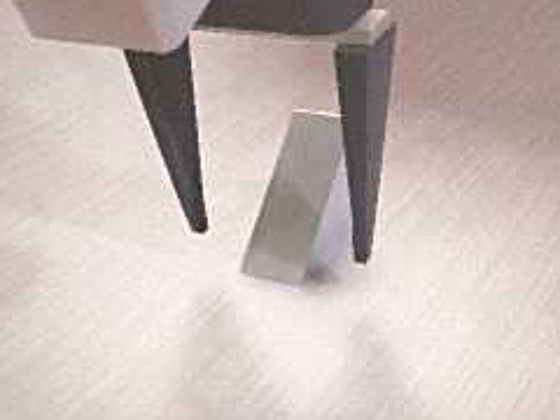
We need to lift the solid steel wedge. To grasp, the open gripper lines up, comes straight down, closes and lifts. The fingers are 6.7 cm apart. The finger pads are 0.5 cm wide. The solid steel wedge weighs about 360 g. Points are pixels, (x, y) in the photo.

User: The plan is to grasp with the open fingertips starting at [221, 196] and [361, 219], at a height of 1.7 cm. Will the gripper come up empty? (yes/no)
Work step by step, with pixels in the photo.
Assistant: Way in: clear.
The fingers overlap it by 1.2 cm from their tips.
Width at the pads: 2.8 cm
Once gripped, the pads press on it about 5° from head-on.
Weight: about 360 g
Center of mass: [309, 200], 0.8 cm horizontally from the middle of where it's gripped
The pads can hold that.
Answer: no
